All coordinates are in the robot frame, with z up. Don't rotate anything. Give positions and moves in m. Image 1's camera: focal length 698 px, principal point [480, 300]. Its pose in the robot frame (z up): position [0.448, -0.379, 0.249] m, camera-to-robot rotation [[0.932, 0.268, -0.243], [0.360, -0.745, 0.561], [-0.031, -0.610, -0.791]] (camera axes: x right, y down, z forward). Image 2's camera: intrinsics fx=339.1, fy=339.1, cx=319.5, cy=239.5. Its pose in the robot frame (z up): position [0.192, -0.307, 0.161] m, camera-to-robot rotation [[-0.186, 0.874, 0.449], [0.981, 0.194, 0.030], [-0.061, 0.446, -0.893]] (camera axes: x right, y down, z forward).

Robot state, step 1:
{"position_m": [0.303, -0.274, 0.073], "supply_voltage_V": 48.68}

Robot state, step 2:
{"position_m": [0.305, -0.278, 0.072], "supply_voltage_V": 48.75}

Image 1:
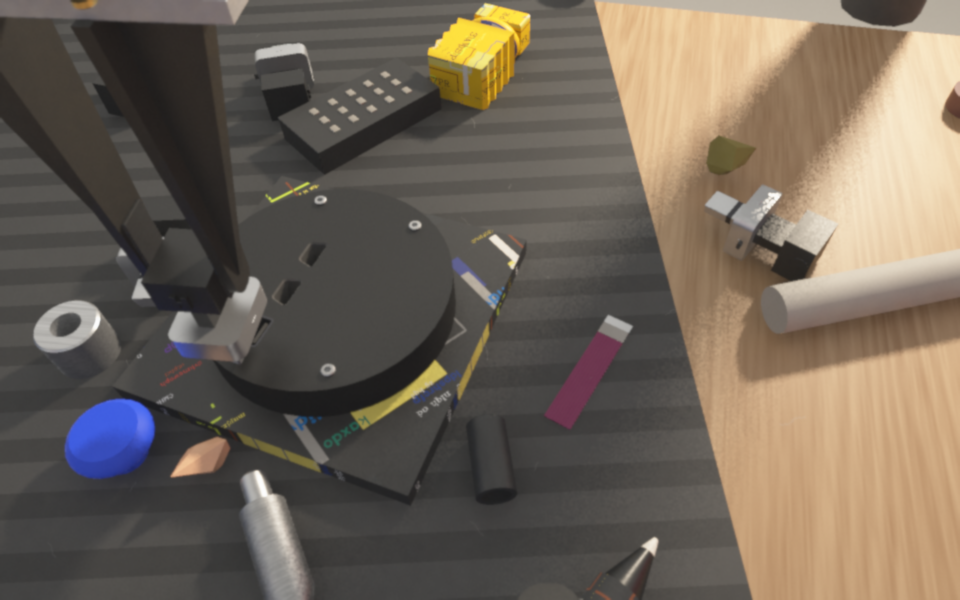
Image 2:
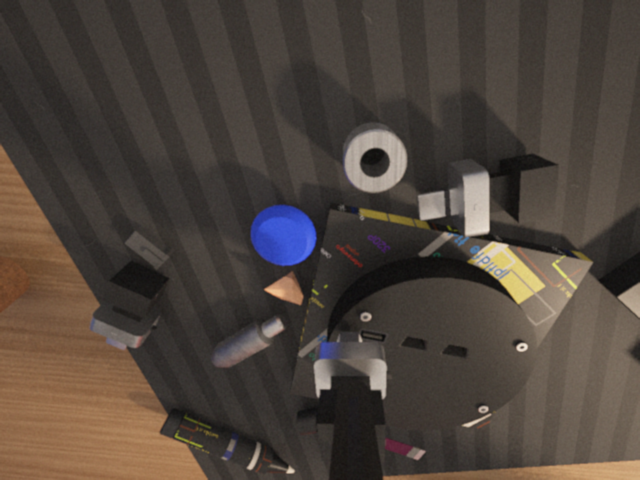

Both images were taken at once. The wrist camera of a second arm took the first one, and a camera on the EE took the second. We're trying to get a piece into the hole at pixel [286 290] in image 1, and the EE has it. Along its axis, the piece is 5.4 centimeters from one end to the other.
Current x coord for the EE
0.305
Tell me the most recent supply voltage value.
48.75 V
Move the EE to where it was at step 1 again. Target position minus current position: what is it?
[-0.002, 0.004, 0.001]
